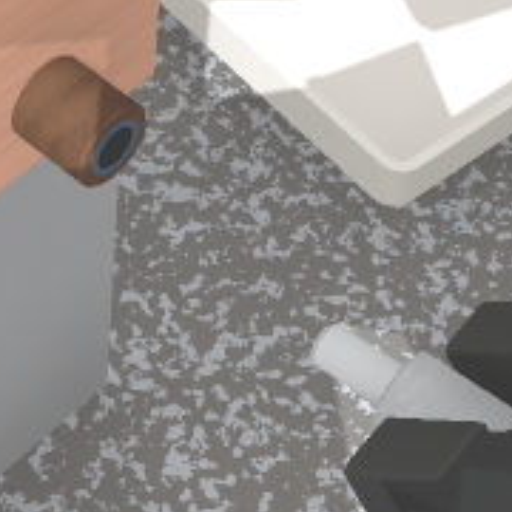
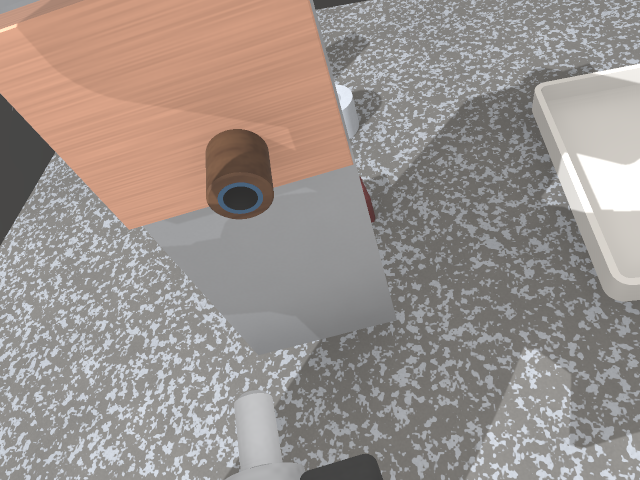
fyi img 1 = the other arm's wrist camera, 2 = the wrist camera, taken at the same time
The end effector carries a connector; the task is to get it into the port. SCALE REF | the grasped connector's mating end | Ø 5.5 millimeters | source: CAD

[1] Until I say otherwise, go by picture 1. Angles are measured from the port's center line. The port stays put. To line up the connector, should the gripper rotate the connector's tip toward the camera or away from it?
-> Rotate the tip 1.8° away from the camera.

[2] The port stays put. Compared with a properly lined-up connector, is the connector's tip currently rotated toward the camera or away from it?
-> The tip is rotated 1.8° toward the camera.

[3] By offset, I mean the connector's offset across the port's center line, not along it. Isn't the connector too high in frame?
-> No

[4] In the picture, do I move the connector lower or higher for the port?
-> Move it higher in the picture.

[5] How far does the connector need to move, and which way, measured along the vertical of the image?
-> 3.7 mm toward the top

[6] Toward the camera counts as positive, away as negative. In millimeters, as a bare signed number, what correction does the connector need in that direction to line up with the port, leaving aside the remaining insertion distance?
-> 2.7

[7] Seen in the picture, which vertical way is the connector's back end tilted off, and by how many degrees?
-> Up, 3.3°

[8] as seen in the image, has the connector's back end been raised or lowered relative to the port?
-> it's been raised.

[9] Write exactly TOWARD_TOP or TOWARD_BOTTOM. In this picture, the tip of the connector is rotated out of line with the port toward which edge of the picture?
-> TOWARD_BOTTOM
